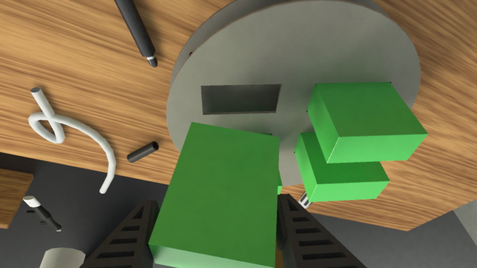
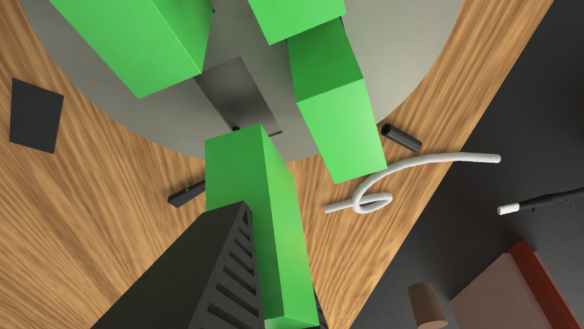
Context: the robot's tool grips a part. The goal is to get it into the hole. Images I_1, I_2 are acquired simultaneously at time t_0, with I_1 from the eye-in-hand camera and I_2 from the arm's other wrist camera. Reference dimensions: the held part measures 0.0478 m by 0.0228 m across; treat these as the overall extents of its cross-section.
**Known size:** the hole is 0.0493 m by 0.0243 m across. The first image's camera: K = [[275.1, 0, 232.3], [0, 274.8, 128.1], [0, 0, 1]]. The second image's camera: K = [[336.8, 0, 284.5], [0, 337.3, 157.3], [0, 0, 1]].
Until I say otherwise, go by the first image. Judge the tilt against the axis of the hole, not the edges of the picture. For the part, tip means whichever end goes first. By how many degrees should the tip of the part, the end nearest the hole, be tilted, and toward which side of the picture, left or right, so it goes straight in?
12° to the left
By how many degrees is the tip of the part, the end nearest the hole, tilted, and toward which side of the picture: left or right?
12° to the right
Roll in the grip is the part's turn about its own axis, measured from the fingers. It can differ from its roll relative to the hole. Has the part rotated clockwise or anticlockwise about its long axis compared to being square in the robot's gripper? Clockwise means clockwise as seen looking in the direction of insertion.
clockwise
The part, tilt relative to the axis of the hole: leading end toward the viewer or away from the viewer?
away
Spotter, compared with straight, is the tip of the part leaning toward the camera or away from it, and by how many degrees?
Away from the camera, 2°
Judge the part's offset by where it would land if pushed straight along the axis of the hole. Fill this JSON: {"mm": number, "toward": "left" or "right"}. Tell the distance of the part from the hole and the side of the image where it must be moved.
{"mm": 7.2, "toward": "right"}
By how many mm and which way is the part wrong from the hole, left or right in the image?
7.2 mm left
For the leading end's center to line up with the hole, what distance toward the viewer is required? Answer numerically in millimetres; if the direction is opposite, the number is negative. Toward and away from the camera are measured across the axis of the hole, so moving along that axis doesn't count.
3.0
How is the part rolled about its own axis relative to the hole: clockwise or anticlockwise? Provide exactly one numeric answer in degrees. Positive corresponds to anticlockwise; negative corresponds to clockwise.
-4
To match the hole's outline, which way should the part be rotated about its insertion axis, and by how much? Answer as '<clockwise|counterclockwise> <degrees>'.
counterclockwise 4
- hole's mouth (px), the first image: (240, 100)
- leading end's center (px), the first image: (233, 142)
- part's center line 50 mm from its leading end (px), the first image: (217, 227)
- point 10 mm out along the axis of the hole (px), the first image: (242, 110)
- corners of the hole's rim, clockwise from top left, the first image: (200, 85), (281, 84), (276, 112), (202, 114)
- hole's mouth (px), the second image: (241, 106)
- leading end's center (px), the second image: (254, 161)
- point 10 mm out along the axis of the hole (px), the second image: (240, 119)
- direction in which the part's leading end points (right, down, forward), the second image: [-0.14, -0.84, 0.52]
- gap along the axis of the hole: 32.1 mm
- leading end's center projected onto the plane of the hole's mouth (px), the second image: (254, 113)
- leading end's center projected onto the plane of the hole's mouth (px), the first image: (229, 104)
